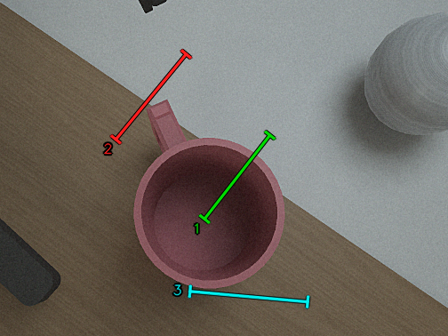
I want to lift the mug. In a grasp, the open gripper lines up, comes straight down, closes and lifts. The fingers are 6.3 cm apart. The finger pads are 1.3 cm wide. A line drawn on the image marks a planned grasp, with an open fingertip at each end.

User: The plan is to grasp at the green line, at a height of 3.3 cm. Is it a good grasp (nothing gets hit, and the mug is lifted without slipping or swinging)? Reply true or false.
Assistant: true
